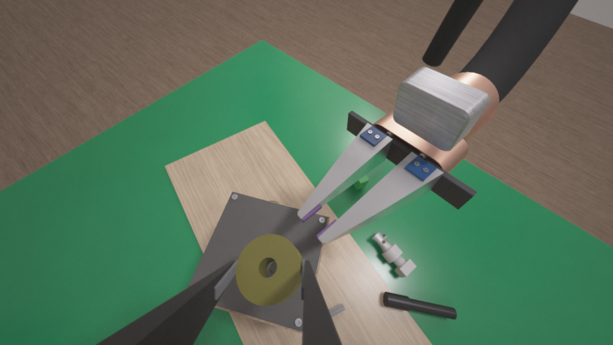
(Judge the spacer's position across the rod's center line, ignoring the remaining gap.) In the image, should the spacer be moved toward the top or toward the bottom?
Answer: Top
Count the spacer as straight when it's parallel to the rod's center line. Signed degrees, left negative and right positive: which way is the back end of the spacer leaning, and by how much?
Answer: -10°
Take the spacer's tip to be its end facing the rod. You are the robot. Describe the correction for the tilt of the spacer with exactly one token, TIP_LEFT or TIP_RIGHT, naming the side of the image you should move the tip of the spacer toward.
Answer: TIP_LEFT
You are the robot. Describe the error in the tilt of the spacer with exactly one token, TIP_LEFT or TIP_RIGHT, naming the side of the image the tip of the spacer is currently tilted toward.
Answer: TIP_RIGHT
